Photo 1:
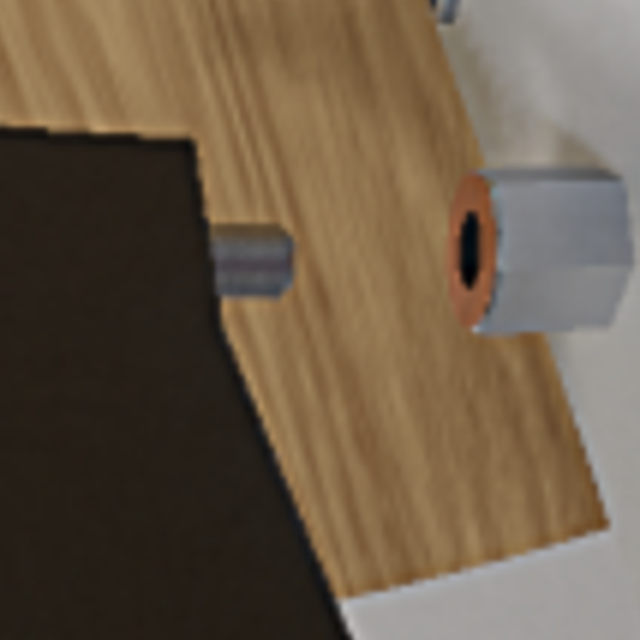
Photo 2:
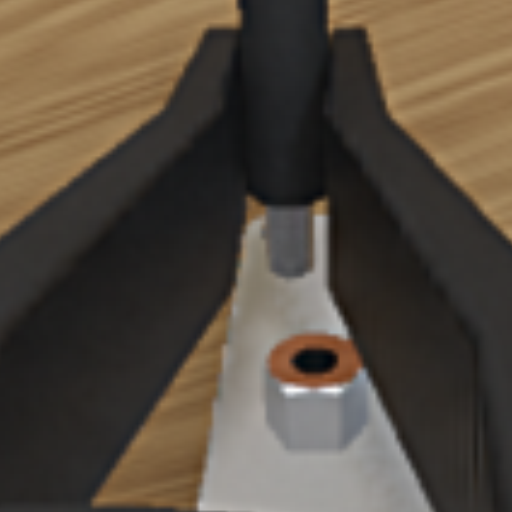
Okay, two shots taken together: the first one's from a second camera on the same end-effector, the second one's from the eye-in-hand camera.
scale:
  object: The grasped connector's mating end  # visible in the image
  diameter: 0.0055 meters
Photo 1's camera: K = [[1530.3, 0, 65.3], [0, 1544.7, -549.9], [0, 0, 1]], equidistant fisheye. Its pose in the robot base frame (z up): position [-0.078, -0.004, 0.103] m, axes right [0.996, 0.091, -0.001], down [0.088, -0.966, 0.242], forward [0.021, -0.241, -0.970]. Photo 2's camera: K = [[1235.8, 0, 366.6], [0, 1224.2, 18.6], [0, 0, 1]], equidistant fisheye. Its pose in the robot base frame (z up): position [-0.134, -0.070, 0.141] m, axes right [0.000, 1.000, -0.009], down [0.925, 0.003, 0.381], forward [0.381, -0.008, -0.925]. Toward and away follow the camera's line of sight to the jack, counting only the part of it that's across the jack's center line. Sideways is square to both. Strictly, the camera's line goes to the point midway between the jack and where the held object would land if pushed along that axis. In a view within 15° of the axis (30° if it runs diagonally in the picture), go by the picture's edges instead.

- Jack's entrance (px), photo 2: (315, 361)
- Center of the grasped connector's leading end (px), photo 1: (290, 262)
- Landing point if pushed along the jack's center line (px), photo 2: (295, 353)
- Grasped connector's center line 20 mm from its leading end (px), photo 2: (286, 114)
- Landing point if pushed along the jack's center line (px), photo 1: (458, 261)
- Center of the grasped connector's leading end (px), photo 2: (291, 269)
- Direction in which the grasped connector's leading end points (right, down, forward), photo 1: [1.00, 0.09, 0.02]
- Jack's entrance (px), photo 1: (470, 250)

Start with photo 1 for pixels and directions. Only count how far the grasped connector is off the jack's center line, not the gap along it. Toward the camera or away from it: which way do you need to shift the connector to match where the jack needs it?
Toward

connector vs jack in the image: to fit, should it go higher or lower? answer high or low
high

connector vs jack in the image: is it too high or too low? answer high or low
low
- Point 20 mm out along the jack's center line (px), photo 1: (186, 248)

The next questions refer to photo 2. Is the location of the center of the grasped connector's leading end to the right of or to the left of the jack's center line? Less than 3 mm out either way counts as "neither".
neither

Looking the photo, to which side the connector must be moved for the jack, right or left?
Right
